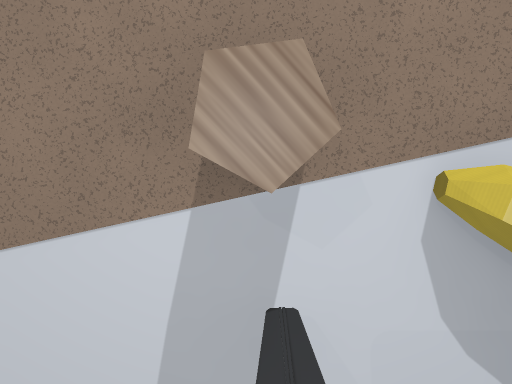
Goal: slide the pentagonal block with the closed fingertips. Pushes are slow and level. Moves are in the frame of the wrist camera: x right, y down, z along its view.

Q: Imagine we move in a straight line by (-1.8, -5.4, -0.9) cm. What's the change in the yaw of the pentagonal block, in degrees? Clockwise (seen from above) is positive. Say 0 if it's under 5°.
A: 20

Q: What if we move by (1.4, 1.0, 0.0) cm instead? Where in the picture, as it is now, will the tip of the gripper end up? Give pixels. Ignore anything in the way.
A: (324, 343)
